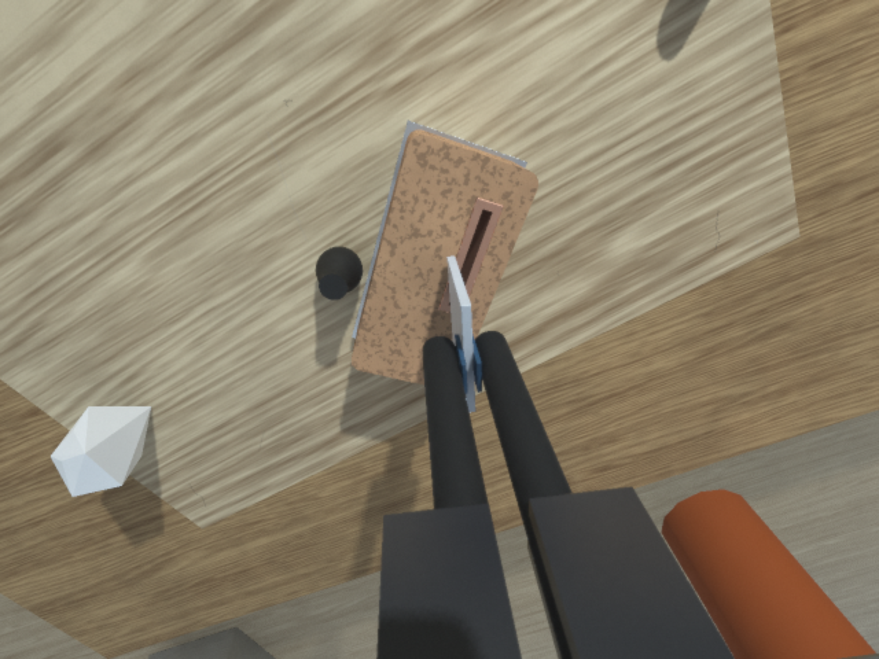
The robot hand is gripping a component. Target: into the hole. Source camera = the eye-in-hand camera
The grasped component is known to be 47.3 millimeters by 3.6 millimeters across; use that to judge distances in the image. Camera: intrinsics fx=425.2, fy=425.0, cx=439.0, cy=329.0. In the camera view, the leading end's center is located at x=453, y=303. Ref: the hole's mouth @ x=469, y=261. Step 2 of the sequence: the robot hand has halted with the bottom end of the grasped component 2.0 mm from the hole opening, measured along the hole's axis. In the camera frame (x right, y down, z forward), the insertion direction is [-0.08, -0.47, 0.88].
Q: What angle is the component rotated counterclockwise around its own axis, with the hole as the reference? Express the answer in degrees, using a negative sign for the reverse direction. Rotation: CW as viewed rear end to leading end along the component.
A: +22
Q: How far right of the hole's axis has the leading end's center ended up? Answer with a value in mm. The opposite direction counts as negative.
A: -13.1
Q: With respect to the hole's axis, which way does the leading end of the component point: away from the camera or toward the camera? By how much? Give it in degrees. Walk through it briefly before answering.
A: If it were straight, the component would be seen about 25° from end-on
It's seen about 25° from end-on
Its rear end leans 25 - 25 = 0°
Final answer: 0°
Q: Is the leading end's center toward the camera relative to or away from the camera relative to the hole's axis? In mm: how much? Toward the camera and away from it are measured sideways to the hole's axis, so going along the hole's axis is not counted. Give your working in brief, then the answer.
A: Leading end at x=453, y=303, hole at x=469, y=261
Gap along the axis ≈ 2.0 mm
Pushed straight in, it lands at x=453, y=301
Its miss has a component of 33.3 px away from the camera
Scale that way ≈ 1.94 px/mm
Offset = 33.3 / 1.94 = 17.2 mm
Final answer: 17.2 mm away
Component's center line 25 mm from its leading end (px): x=459, y=327
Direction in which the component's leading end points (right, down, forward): [-0.08, -0.47, 0.88]
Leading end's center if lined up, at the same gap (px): x=469, y=262
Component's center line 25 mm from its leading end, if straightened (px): x=459, y=327
